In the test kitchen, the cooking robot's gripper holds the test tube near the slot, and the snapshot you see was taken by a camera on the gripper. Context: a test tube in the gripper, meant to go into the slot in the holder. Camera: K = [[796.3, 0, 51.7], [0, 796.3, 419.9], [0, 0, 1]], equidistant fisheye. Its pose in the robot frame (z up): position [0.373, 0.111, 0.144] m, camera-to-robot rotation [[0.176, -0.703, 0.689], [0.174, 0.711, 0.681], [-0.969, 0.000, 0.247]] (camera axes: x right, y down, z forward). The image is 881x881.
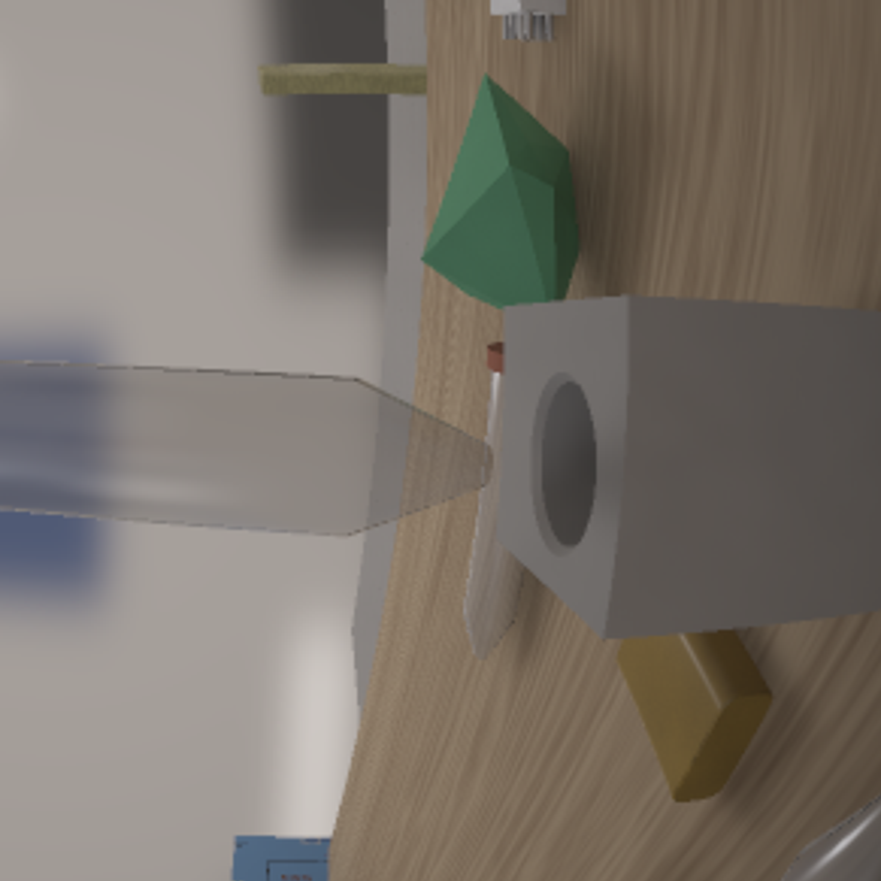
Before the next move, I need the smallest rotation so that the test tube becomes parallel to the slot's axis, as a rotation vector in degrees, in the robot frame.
[-2, -3, 0]

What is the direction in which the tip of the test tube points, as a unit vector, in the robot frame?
[-0.05, 0.03, -1.00]

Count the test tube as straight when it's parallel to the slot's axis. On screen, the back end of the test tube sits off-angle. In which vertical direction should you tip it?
Down

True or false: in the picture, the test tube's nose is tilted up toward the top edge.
False

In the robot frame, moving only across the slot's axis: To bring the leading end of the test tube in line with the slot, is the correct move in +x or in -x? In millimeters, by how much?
0 mm

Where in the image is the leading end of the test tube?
[487, 465]

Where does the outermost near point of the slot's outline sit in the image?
[592, 464]

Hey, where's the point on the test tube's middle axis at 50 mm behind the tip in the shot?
[140, 443]

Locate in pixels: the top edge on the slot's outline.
[558, 382]

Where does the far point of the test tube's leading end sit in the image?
[482, 465]

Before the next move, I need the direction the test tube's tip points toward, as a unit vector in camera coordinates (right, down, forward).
[0.96, 0.06, -0.26]

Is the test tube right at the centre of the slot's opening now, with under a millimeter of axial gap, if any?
No

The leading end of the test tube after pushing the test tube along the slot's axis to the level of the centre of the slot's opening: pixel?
[559, 464]

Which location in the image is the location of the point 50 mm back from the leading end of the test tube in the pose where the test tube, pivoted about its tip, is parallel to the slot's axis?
[139, 464]
